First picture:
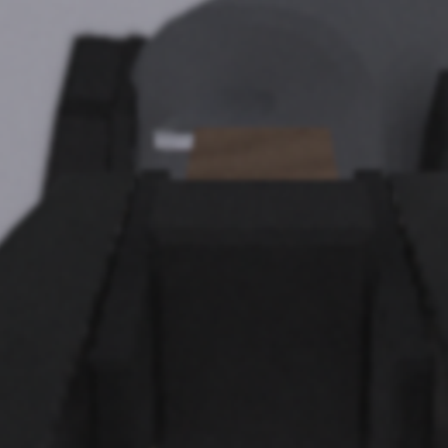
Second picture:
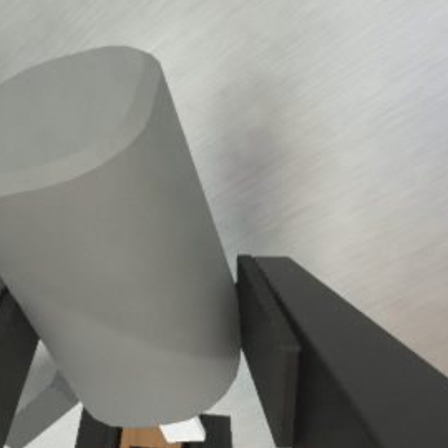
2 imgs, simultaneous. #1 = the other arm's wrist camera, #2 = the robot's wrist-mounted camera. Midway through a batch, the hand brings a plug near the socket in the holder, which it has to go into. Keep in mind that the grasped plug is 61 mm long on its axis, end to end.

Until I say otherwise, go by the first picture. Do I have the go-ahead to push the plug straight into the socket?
Not yet. Swing the plug's tail end 19 degrees to the left and 2 degrees away from the viewer, pivoting on its tip. Move the plug 6 mm to the right and 1 mm toward the viewer. Then guide it straight in.
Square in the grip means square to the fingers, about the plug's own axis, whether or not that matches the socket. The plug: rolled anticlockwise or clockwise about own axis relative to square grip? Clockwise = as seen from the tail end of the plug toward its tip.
Clockwise
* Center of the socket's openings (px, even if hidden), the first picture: (261,236)
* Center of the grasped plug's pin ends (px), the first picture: (188,212)
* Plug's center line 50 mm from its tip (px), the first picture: (340,72)
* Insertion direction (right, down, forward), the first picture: [0.00, 0.29, -0.96]
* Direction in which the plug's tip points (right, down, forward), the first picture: [-0.32, 0.29, -0.90]
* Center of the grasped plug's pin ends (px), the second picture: (190,405)
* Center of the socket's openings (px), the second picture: (153,422)
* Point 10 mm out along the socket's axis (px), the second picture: (153,391)
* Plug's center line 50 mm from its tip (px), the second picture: (83,180)
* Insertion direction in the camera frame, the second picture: [0.00, 0.76, 0.65]
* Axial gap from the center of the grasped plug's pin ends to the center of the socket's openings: 8 mm
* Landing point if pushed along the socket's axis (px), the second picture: (187,430)
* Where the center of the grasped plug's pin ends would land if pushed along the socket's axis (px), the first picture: (183,246)
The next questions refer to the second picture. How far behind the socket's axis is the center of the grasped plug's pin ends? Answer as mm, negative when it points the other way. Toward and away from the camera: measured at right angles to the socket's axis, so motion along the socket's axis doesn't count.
-1
